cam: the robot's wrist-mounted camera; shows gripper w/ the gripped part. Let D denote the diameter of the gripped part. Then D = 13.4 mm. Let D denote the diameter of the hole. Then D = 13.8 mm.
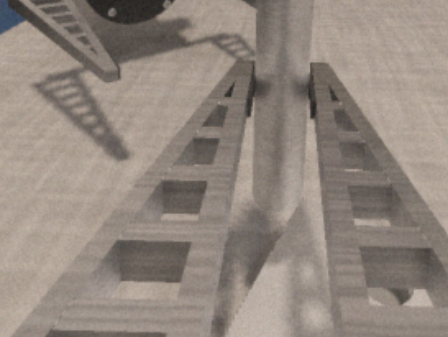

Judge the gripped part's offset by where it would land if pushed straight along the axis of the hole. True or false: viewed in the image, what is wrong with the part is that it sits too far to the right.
False
